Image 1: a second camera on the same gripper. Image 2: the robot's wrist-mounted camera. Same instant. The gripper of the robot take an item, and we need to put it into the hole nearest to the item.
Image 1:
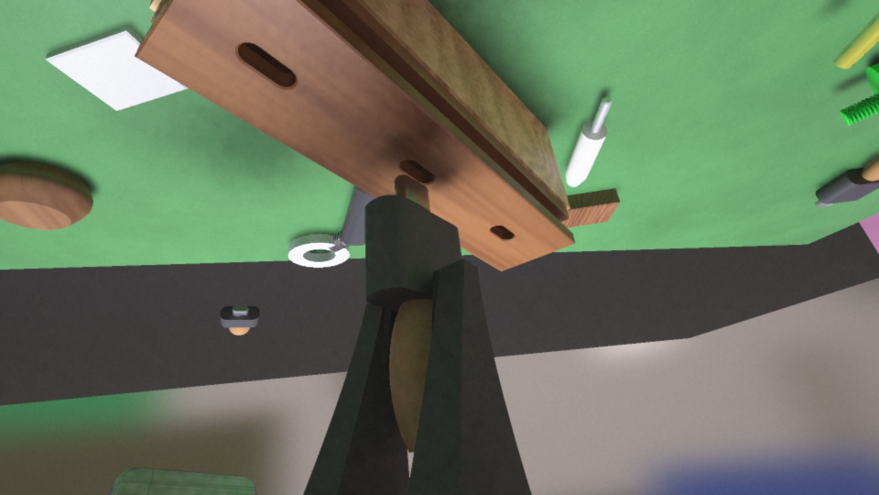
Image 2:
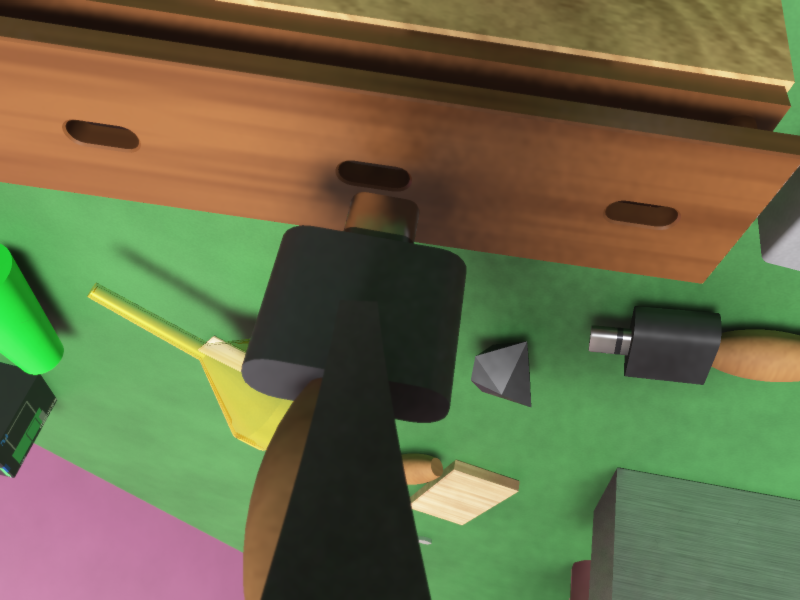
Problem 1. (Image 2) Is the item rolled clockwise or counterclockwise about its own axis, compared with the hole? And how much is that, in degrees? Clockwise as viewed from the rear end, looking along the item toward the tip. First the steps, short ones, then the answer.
Across its tip, its midline runs from [353, 198] to [417, 209]
Matched to the hole, that would run from [353, 198] to [417, 210]
So it's rolled about 1° counterclockwise
Answer: 1° counterclockwise
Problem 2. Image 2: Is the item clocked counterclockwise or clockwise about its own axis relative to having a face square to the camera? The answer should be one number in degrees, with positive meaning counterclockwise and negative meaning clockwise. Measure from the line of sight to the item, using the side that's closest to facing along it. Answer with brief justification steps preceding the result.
Across its tip, its midline runs from [353, 198] to [417, 209]
Square to the camera, that would run from [354, 197] to [417, 211]
So it's rolled about 4° counterclockwise
Answer: 4
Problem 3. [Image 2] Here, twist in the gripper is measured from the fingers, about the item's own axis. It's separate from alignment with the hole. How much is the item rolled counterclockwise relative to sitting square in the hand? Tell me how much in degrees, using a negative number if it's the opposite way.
-1
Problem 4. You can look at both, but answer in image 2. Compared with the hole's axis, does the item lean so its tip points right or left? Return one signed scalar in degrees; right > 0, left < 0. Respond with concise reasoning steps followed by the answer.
Tip at [385, 204]
10 mm back along its center line: [375, 252]
If it were straight, that would be at [378, 252]
The difference has a component of 3.2 px left
At about 6.48 px/mm, that's 3.2 / 6.48 = 0.5 mm
Its rear end leans asin(0.5 / 10) = 3° that way, so its tip points right
Answer: 3
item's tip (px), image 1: [411, 184]
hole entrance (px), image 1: [417, 173]
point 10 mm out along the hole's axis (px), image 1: [418, 202]
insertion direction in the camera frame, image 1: [-0.06, -0.87, 0.49]
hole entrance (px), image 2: [373, 176]
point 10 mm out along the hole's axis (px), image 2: [366, 222]
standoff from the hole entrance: 5.6 mm
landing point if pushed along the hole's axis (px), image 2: [389, 179]
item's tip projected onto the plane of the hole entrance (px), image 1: [411, 168]
